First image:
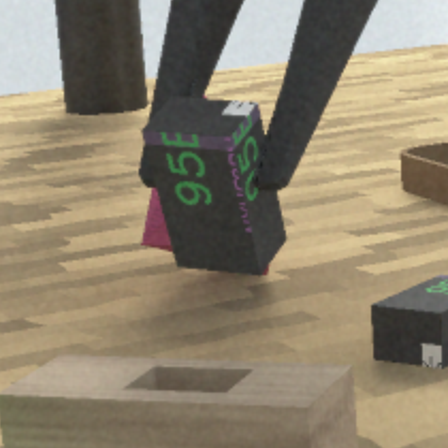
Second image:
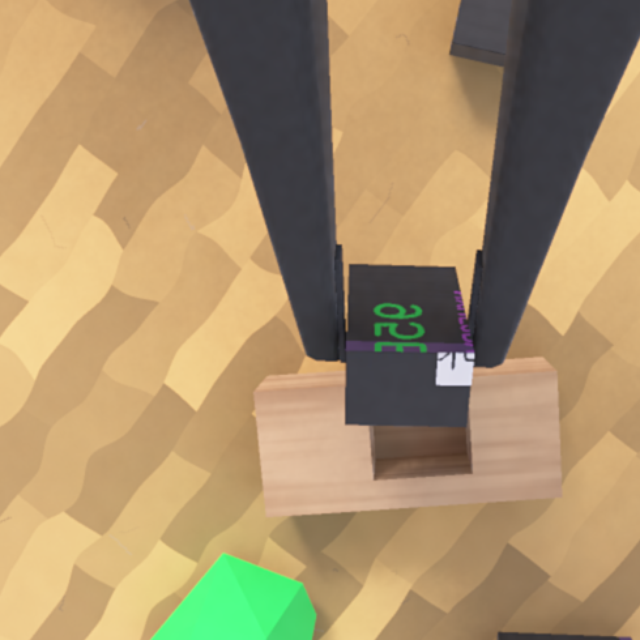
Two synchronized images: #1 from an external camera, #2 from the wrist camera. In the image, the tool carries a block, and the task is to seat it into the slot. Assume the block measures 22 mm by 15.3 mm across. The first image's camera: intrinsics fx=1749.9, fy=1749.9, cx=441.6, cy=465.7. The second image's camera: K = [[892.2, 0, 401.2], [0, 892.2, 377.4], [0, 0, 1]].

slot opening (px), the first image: (189, 379)
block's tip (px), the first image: (232, 253)
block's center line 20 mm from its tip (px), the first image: (215, 181)
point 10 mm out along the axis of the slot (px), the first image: (184, 335)
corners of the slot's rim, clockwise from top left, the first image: (122, 388), (154, 366), (254, 369), (225, 392)
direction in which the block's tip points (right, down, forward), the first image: [0.12, 0.76, 0.64]
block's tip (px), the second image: (400, 298)
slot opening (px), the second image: (420, 442)
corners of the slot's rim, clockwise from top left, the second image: (367, 410), (468, 403), (473, 473), (373, 480)
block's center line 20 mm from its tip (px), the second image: (404, 344)
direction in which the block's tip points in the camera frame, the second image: [-0.04, -0.51, 0.86]
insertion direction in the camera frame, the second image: [0.00, -0.17, 0.98]
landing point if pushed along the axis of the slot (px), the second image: (400, 290)
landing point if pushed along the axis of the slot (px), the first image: (239, 334)
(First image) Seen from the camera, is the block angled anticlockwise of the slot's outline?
No
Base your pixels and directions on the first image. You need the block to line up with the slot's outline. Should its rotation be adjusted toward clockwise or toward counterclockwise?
It should be adjusted toward counterclockwise.
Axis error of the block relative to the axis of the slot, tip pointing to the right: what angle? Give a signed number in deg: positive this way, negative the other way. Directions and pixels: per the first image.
7
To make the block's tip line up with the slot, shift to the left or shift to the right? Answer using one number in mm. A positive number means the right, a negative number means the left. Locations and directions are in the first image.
-12.3
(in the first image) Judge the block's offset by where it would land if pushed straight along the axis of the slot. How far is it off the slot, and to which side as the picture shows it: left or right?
12.3 mm to the right
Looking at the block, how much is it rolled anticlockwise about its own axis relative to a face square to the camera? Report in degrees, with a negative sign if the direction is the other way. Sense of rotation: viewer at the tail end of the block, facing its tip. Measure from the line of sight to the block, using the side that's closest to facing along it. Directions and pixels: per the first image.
-32
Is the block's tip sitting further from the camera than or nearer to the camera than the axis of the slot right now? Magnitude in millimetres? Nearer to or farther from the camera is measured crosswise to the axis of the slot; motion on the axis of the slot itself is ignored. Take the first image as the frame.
34.3 mm further
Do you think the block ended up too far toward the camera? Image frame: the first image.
No
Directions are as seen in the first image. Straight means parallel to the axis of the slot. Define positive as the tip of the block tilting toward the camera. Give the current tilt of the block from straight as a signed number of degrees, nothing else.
-20
